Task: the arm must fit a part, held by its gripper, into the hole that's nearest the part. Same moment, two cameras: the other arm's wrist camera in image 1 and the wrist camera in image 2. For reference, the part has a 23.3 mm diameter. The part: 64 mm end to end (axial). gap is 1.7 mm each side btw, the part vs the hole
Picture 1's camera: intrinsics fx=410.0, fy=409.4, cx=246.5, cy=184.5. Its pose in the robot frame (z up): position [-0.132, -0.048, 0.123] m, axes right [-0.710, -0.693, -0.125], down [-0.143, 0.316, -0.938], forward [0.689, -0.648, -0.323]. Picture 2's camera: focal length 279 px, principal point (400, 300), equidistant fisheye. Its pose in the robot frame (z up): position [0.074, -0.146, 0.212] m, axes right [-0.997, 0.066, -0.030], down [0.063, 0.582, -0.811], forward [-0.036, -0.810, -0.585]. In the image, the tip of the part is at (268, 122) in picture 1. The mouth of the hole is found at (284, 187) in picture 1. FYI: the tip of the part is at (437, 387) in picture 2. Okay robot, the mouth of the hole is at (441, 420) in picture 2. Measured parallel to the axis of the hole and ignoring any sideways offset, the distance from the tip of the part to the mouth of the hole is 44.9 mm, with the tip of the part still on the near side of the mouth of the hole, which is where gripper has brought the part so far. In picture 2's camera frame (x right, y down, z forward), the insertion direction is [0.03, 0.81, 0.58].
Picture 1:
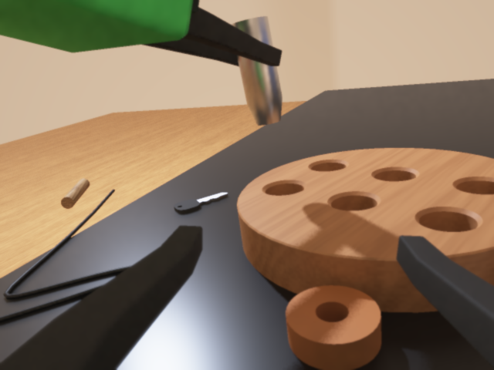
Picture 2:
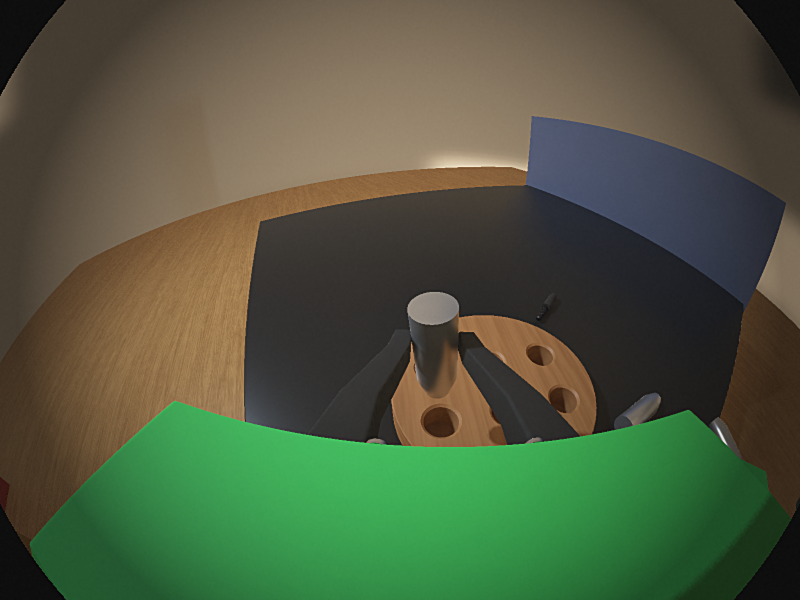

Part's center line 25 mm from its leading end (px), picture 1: (261, 84)
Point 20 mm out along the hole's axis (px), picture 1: (281, 159)
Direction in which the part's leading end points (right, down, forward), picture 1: [0.20, 0.94, 0.27]
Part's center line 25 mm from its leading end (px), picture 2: (436, 362)
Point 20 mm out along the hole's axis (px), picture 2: (443, 406)
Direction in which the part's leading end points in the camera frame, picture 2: [0.12, 0.79, 0.60]
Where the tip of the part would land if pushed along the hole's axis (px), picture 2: (433, 423)
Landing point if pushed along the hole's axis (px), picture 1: (275, 186)

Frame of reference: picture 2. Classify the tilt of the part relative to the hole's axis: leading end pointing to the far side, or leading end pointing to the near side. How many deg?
2.5 degrees to the far side

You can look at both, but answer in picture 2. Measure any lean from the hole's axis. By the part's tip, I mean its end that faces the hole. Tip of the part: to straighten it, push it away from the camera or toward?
Toward

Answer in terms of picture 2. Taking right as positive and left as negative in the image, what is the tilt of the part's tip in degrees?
5.0°

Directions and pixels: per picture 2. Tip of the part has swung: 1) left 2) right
2

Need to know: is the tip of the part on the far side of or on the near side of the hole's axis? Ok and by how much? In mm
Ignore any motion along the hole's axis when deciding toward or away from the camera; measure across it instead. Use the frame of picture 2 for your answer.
3.0 mm to the near side

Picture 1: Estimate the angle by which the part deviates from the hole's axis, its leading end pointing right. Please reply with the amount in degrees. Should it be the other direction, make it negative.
4.8

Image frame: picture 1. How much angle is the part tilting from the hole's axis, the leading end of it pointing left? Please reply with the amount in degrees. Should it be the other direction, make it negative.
-4.8
